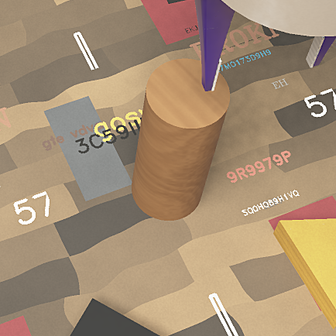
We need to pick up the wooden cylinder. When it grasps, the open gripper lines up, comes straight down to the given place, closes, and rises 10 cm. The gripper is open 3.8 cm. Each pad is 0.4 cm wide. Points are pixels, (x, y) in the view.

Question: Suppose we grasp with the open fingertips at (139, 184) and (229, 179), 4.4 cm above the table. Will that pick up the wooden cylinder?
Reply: No.
